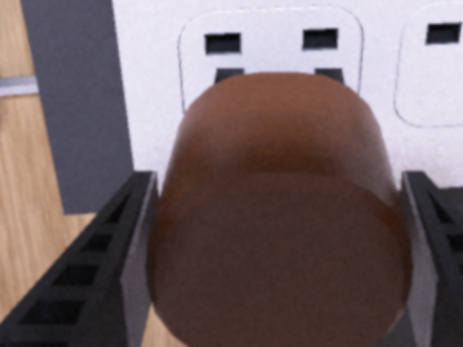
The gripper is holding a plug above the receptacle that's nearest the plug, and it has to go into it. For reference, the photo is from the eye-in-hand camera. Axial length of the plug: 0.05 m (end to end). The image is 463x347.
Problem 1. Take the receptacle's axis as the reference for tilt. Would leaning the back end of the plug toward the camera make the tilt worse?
Yes
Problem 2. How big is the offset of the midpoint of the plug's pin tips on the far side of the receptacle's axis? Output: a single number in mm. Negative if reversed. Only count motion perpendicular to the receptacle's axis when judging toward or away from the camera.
+7.2
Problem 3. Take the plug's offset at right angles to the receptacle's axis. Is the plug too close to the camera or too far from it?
Too far
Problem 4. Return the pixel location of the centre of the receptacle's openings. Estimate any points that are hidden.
[272, 76]
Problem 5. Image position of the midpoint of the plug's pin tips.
[279, 110]
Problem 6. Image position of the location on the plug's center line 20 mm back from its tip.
[279, 165]
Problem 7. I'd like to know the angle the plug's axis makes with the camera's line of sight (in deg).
33 degrees
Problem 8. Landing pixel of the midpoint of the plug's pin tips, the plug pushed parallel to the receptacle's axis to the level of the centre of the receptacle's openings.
[277, 100]
